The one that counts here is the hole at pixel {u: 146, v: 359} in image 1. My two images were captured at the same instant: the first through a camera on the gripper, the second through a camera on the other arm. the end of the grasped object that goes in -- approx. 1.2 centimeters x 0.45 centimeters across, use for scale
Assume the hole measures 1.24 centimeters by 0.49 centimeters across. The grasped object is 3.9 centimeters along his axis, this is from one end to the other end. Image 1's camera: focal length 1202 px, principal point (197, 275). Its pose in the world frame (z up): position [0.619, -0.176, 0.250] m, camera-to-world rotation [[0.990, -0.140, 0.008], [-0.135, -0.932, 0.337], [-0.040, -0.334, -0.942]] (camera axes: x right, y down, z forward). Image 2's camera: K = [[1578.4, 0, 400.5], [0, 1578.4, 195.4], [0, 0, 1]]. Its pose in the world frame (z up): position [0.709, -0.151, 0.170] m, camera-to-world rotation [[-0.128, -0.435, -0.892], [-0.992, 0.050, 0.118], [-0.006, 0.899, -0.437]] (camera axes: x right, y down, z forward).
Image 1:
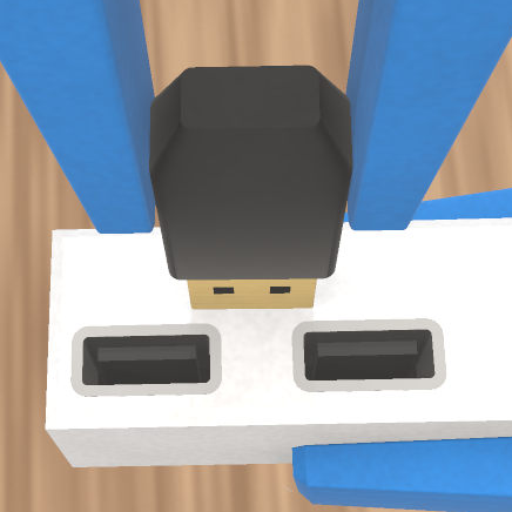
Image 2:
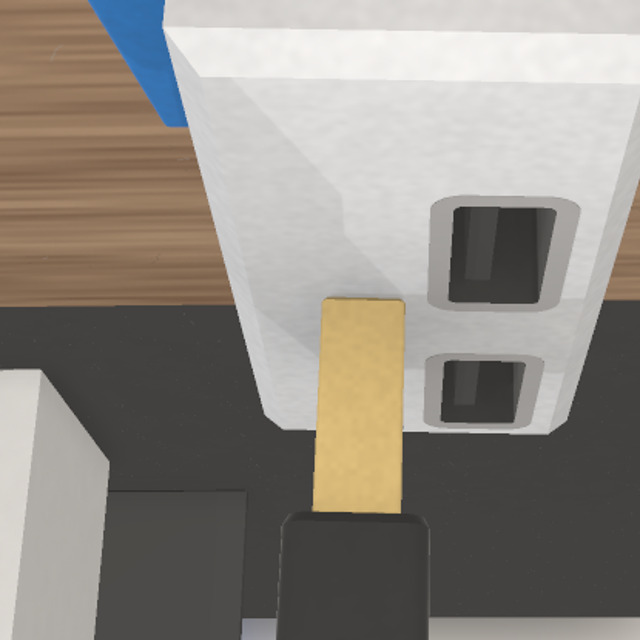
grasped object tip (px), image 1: (251, 288)
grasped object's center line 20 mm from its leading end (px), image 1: (251, 206)
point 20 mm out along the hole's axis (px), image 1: (125, 290)
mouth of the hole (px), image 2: (480, 393)
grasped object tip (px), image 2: (364, 335)
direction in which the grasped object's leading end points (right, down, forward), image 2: [0.02, -0.90, 0.43]
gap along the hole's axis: 0.1 mm
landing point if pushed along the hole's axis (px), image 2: (364, 332)
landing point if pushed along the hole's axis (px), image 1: (251, 288)
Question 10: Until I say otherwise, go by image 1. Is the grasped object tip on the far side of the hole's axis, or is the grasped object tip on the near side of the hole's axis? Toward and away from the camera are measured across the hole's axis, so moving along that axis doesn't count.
far side
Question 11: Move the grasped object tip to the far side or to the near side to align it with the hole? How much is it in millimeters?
5.7 mm to the near side
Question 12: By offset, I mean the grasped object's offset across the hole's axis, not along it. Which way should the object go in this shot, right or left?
It should go left.
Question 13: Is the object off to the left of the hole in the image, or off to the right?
It's off to the right.
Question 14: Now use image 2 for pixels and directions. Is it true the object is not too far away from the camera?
Yes
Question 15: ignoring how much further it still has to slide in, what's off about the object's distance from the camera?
it's too close
